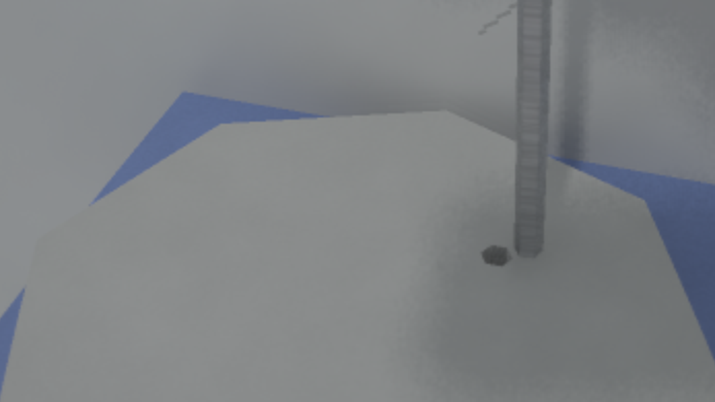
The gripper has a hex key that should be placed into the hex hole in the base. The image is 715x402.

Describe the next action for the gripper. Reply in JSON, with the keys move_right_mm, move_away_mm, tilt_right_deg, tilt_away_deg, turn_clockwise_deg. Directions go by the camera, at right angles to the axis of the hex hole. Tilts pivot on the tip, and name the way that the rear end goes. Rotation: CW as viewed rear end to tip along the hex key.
{"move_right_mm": -4.3, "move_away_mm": 0.4, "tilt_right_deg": 3, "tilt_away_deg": 0, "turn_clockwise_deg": 3}
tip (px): [528, 250]
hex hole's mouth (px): [496, 255]
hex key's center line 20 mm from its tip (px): [532, 130]
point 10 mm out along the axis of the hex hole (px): [501, 199]
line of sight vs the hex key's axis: 48 deg
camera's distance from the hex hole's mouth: 13.9 cm
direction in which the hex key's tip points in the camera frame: [0.05, 0.81, 0.58]
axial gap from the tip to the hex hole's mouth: 1.9 mm
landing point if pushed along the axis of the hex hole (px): [527, 260]
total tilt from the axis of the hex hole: 3 deg
